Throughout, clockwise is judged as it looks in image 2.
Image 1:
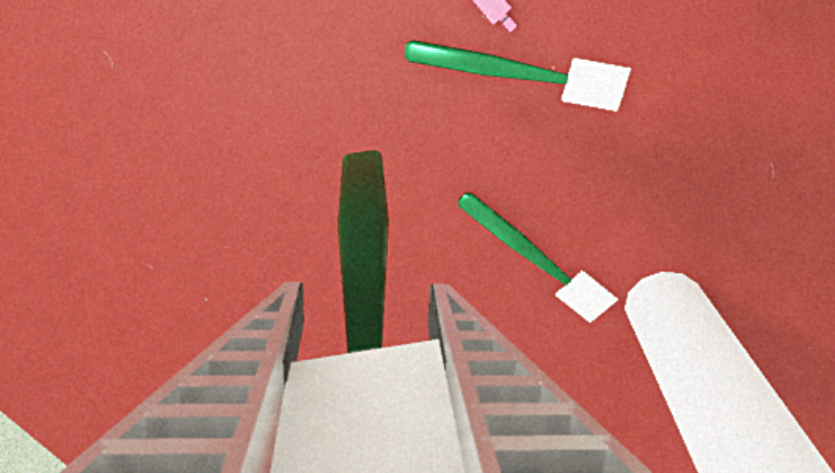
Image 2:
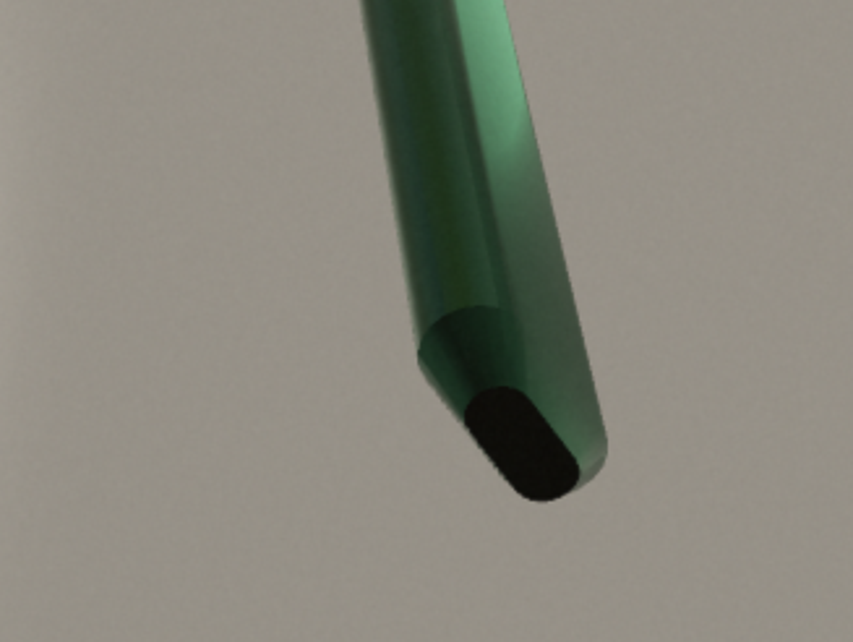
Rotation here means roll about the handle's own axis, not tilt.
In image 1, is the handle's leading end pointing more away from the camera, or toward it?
Away

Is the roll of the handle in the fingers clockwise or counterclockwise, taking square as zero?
Clockwise

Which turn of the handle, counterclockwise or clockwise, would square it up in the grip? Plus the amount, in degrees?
Counterclockwise, 10°
